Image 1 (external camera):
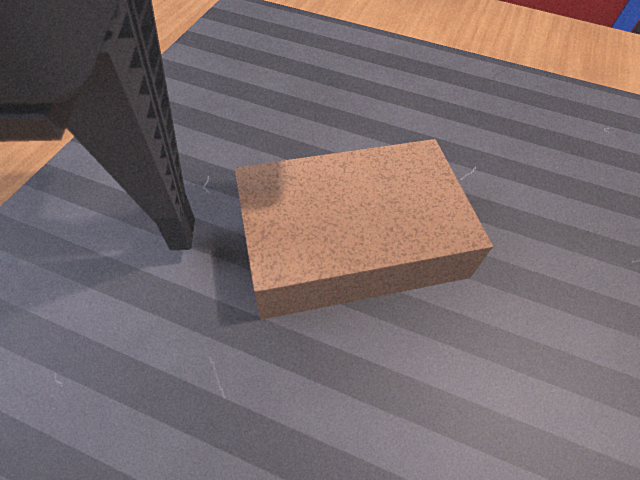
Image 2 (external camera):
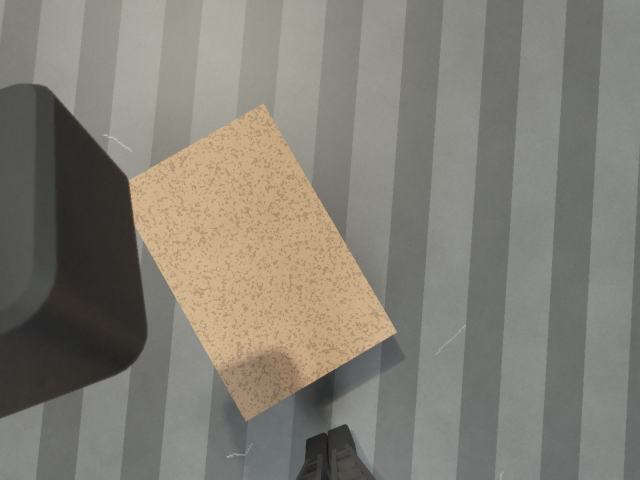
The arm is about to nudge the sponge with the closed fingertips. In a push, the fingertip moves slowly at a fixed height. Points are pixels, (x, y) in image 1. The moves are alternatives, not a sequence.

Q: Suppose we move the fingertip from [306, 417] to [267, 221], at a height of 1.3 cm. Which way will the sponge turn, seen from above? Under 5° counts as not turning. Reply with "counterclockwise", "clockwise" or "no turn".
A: clockwise

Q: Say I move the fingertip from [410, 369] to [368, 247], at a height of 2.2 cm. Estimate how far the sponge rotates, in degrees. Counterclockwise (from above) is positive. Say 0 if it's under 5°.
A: 0

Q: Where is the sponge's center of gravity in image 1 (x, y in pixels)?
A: [353, 223]

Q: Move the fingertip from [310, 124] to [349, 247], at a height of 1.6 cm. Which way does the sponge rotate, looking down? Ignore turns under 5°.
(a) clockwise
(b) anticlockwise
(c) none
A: b

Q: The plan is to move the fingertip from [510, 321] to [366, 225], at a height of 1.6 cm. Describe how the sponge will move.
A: It slides, and turns counterclockwise by about 15° (seen from above).

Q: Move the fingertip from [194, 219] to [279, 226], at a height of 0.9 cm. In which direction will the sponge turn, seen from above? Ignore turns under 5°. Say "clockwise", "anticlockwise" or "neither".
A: neither

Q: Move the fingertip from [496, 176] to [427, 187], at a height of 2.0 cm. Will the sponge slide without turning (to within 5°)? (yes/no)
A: yes

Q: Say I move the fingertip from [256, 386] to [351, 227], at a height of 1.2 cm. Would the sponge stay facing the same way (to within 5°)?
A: No.

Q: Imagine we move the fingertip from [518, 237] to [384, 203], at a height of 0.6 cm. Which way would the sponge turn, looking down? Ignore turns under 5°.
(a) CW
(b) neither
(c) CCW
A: c

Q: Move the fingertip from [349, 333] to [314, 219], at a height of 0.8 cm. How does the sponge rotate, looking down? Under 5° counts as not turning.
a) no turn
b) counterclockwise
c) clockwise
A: c
